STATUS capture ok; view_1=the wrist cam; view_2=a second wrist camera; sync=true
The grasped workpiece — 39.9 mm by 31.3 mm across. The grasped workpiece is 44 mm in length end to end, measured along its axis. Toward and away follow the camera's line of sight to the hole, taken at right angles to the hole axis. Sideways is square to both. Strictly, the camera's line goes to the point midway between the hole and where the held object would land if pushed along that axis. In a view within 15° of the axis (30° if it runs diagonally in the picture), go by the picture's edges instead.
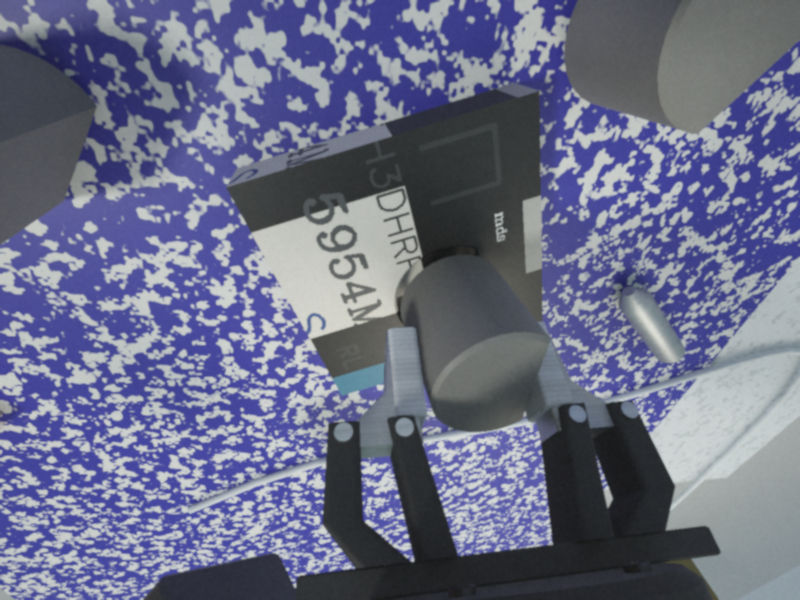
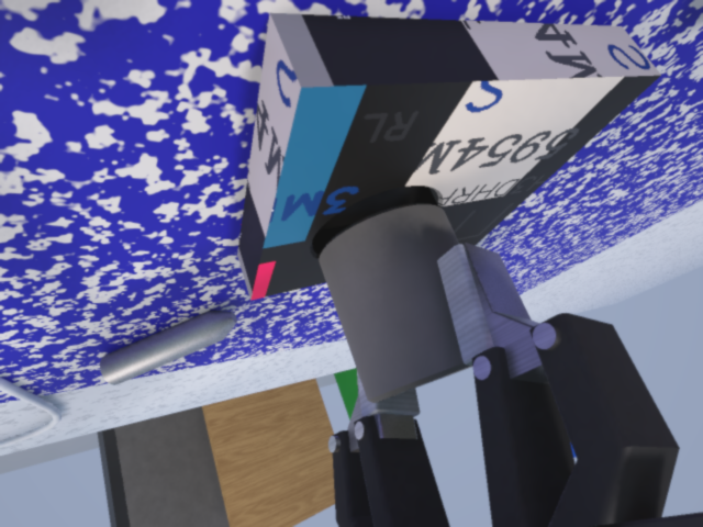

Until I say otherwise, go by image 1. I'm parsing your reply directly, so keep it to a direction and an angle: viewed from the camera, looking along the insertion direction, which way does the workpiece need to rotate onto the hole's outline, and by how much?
counterclockwise 17°
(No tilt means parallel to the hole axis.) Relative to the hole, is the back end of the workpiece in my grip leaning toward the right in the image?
Yes
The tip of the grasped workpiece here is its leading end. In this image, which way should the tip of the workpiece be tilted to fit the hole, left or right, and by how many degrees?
Right, 2 degrees
